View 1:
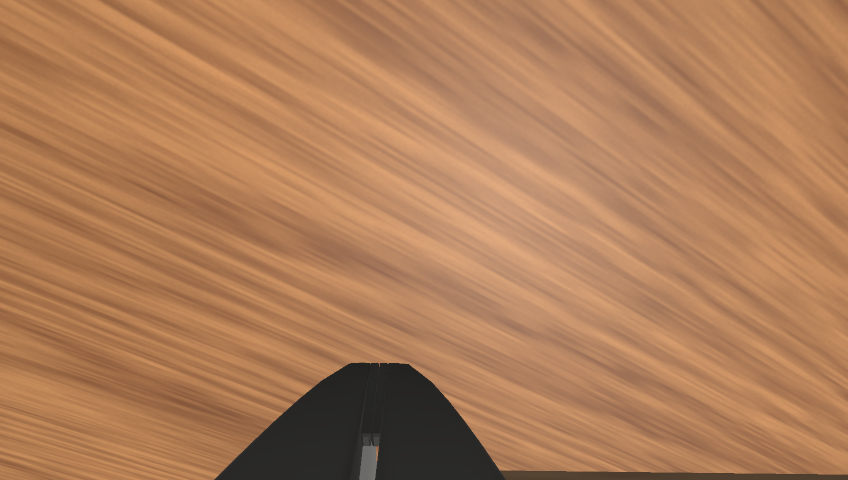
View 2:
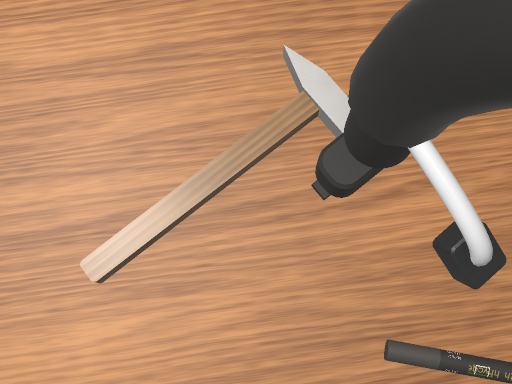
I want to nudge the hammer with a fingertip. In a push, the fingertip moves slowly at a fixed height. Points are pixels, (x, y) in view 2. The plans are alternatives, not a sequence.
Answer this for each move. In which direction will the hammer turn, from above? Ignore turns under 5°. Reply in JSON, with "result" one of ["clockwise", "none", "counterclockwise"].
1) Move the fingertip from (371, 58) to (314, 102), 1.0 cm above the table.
{"result": "none"}
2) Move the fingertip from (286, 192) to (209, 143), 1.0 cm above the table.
{"result": "clockwise"}
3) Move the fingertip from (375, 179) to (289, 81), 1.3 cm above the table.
{"result": "counterclockwise"}
